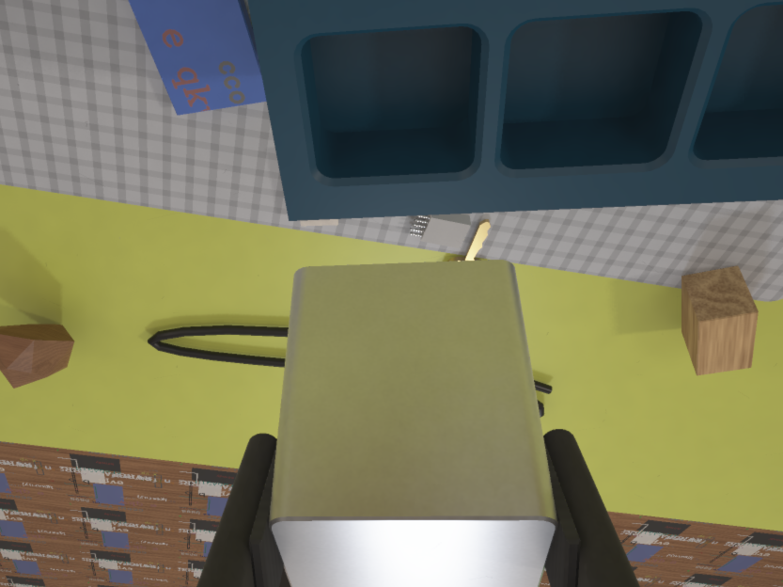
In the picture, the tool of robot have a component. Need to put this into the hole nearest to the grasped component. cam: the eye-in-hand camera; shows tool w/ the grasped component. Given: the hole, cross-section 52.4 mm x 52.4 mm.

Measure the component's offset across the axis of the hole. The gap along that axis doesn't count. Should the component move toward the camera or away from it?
toward
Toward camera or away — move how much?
1.7 mm toward the camera.
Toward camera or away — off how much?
1.7 mm away from the camera.
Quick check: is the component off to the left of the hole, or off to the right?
It's off to the right.
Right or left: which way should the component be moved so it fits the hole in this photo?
left
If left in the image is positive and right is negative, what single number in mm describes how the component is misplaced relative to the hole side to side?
-1.7 mm
